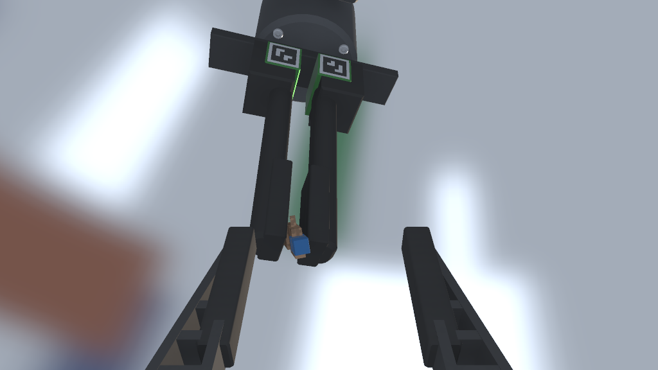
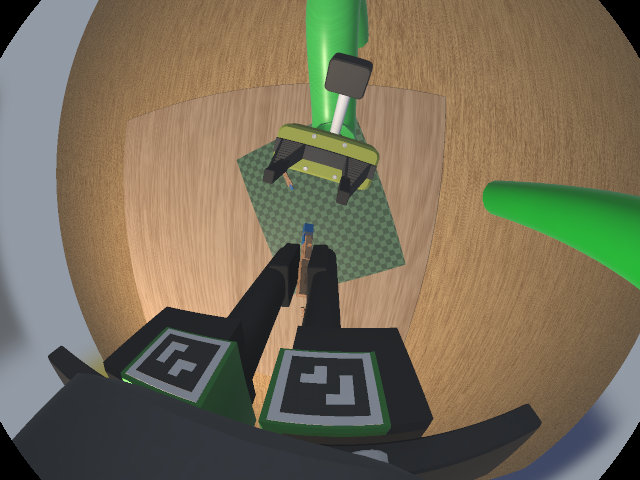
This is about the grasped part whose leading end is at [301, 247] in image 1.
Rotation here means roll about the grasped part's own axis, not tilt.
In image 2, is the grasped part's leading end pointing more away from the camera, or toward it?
Away
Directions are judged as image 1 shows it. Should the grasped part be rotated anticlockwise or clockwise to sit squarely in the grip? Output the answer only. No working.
Clockwise
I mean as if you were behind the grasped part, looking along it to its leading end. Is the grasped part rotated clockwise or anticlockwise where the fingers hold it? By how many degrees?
Clockwise, 18 deg
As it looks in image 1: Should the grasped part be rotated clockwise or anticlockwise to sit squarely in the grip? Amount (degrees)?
Clockwise, 18 deg
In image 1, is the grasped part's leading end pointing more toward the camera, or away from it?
Toward
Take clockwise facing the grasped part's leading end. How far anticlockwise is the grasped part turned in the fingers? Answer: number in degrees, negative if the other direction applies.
+18
